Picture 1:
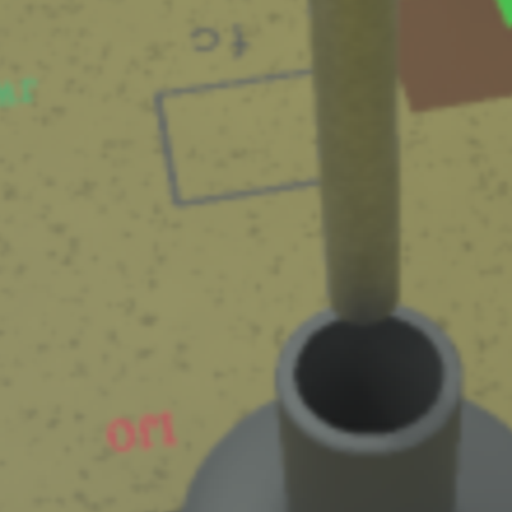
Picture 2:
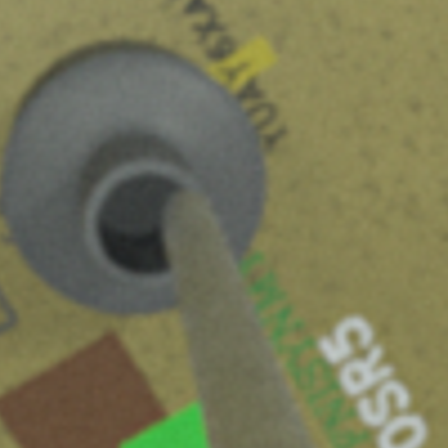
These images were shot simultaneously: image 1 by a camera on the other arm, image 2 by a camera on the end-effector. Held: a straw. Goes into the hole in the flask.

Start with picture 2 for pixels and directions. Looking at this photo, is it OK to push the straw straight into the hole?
Not yet. Swing the straw's back end 2.1° right, pivoting on its tip. Move the straw 5.0 mm left. Then guide it straight in.
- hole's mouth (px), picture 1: (369, 372)
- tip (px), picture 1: (363, 294)
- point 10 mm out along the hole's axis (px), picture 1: (368, 316)
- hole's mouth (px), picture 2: (148, 224)
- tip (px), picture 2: (186, 217)
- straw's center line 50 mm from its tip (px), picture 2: (214, 304)
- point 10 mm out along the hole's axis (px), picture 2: (153, 238)
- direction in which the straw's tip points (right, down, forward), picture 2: [0.10, -0.12, 0.99]
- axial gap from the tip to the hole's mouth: 6.1 mm
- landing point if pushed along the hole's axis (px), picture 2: (182, 209)
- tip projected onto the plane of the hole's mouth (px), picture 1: (364, 329)
